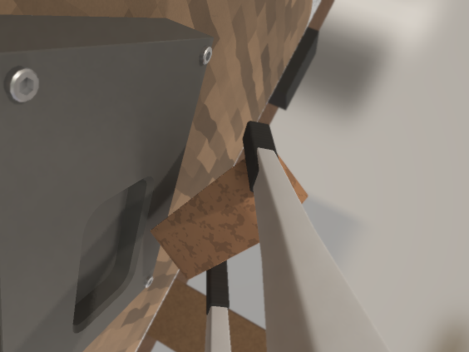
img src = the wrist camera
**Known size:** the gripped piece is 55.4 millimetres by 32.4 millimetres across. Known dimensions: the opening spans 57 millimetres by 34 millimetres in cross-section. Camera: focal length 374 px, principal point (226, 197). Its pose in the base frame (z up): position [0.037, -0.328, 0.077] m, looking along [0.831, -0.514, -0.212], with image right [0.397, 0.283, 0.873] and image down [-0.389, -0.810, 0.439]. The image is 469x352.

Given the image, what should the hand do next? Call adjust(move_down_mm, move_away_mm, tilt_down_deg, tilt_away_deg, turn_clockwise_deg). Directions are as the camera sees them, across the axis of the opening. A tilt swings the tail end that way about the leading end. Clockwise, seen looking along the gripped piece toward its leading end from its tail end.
adjust(39.1, -5.5, -24, -18, 7)
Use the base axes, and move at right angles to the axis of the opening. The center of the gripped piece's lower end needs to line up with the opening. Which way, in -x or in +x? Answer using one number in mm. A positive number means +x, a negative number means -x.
-29
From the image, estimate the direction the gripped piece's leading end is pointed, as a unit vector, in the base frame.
[0.04, 0.50, -0.87]
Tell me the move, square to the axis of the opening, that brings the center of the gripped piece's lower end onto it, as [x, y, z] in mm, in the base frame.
[-29.2, -26.6, 0.0]
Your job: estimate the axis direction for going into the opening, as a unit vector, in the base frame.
[0.00, 0.00, -1.00]
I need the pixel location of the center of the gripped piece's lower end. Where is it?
(206, 188)
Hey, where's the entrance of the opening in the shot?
(114, 255)
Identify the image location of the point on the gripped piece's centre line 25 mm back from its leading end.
(244, 238)
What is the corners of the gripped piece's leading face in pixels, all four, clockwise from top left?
(145, 234), (229, 168), (273, 137), (191, 200)
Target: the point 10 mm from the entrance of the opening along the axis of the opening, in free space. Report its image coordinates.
(136, 268)
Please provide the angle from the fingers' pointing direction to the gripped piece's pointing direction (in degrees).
59.7°
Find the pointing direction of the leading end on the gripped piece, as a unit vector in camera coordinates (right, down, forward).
[-0.60, -0.80, -0.04]
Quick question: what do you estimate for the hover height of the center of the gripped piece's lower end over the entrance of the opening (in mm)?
17 mm
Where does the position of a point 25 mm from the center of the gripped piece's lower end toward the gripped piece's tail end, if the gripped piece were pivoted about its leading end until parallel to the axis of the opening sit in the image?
(263, 216)
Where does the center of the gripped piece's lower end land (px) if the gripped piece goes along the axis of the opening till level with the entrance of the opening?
(170, 169)
